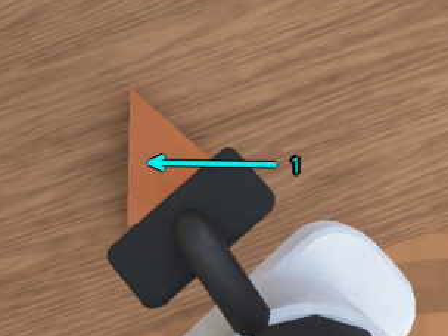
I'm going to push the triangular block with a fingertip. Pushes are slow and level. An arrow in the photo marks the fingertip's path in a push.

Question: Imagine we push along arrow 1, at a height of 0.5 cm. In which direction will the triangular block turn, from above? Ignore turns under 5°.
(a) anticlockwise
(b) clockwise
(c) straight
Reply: b
